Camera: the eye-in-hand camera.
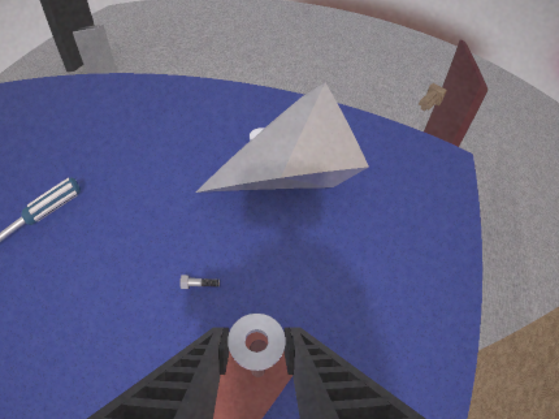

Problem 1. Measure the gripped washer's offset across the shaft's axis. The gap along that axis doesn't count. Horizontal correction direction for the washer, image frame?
right

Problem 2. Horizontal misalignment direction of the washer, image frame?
left

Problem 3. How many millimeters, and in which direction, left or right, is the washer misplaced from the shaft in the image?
1.1 mm, left
